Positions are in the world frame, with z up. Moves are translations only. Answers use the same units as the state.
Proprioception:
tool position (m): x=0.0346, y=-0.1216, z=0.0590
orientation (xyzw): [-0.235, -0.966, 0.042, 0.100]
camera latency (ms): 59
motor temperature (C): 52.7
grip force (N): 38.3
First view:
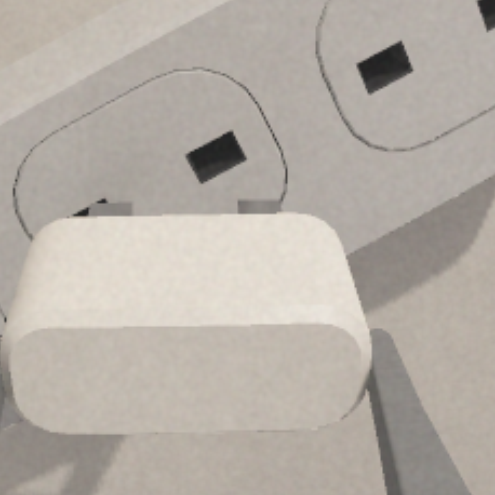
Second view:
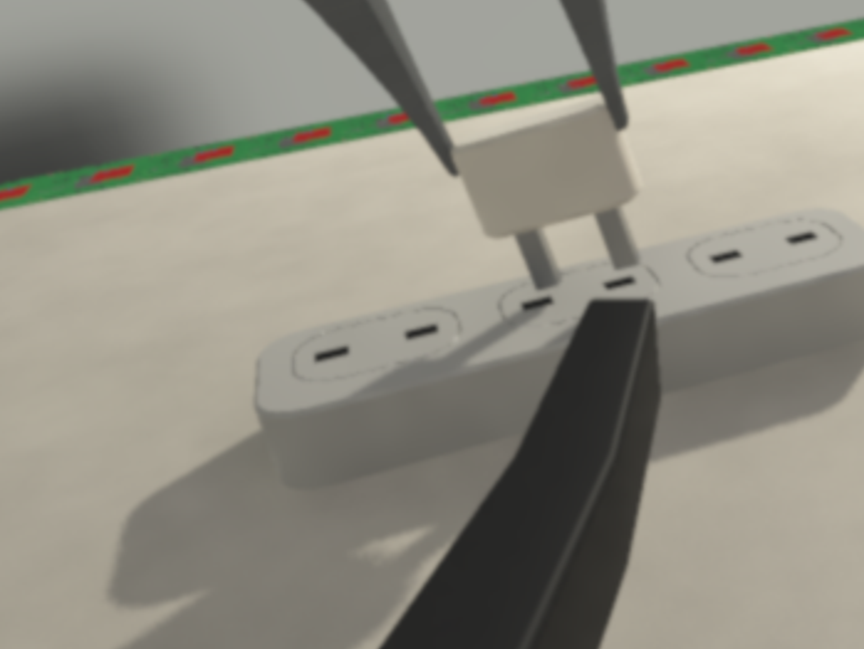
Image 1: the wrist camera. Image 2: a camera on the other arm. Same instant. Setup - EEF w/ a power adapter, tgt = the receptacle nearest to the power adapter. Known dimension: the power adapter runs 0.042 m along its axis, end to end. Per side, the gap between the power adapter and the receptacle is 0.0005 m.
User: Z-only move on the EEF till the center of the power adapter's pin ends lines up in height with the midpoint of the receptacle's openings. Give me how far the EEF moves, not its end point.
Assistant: x=0.0000, y=0.0000, z=-0.0051
